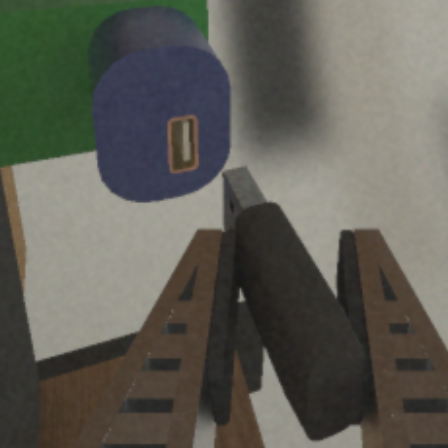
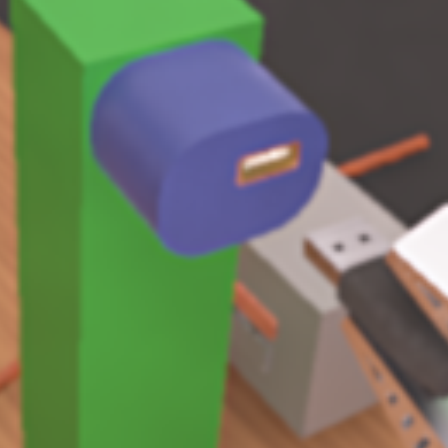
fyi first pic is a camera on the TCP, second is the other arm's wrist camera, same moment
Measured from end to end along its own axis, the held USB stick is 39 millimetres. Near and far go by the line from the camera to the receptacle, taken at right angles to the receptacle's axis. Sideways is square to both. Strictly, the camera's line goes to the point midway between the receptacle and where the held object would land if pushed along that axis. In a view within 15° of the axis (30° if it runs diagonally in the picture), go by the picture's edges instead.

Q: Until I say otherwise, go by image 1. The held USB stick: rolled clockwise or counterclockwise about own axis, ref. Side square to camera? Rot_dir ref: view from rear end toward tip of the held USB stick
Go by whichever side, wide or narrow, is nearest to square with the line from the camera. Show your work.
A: Across its tip, its midline runs from (222, 199) to (246, 193)
Square to the camera, that would run from (223, 202) to (245, 189)
So it's rolled about 22° clockwise
So: clockwise
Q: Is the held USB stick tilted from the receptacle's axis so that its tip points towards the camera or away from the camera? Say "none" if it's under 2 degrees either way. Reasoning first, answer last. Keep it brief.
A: If it were straight, the held USB stick would be seen about 40° from end-on
It's seen about 41° from end-on
Its rear end leans 41 - 40 = 1° away from the camera, so its tip points towards the camera
So: none
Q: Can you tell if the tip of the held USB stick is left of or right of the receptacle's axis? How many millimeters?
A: 5.4 mm right
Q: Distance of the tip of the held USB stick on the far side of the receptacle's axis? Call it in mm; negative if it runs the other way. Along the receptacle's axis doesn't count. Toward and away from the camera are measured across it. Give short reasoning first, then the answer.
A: Image 1: tip at (234, 196), receptacle at (183, 144)
Image 2: tip at (331, 234), receptacle at (268, 163)
Let g be the gap along the axis, d the offset away from image 1's camera, and s the offset to the right in image 1
s ≈ 5.4 mm
In image 1 it looks 12.0 mm out along the axis: 0.55 g + 0.84 d - 0.03 s = 12.0
In image 2 it looks -1.0 mm across the axis (right is positive): 0.93 d + 0.37 s = -1.0
Solving: g = 27.0 mm, d = -3.2 mm
So: -3.2
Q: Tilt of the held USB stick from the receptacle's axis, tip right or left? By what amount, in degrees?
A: 2 degrees left
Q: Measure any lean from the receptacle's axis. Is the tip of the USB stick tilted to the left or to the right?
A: The tip is tilted to the left.
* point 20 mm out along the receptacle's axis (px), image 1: (203, 199)
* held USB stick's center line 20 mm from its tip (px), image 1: (275, 277)
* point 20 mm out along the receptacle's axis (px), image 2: (327, 222)
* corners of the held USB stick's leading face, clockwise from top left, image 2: (303, 234), (360, 215), (357, 235), (301, 254)
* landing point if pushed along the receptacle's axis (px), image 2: (249, 151)
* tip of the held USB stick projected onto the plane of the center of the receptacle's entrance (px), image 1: (201, 122)
